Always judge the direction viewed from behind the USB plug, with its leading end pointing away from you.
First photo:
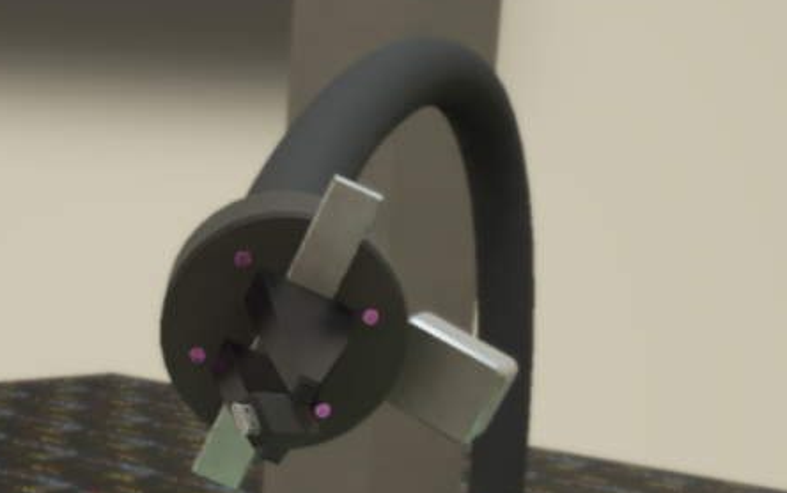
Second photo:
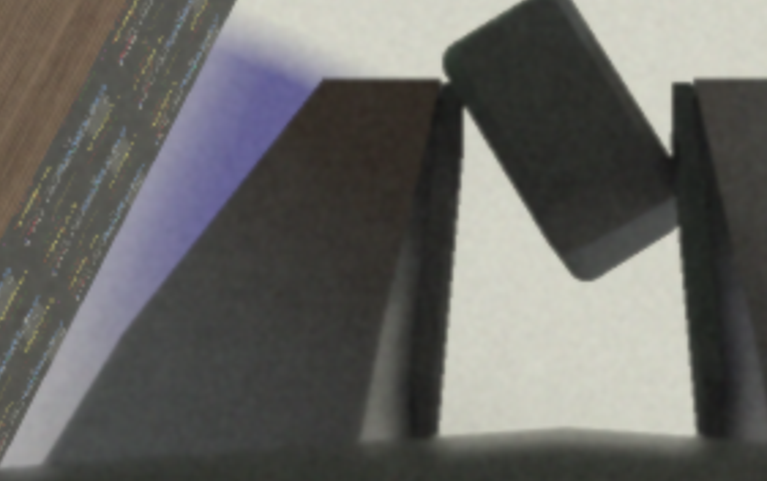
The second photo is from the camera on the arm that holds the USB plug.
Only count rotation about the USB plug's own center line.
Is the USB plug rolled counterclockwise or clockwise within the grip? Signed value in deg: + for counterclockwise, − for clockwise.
32
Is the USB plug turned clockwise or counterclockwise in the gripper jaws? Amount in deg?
counterclockwise, 32 degrees
